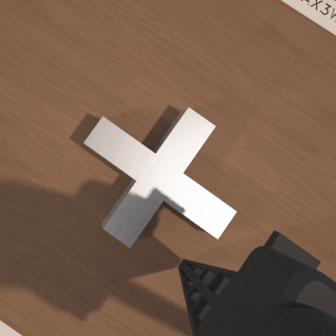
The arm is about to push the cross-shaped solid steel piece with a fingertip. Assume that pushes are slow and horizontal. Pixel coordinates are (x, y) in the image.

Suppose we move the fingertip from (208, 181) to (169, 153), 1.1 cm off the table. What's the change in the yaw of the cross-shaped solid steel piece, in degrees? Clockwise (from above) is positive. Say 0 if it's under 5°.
-15
